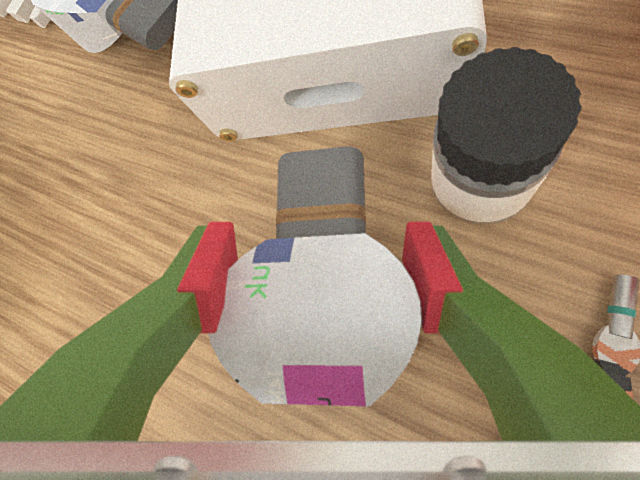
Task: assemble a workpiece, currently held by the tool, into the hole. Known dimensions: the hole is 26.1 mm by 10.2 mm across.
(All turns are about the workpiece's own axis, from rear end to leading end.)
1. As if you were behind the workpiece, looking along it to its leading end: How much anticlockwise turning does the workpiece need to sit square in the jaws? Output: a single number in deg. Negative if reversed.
-12.8
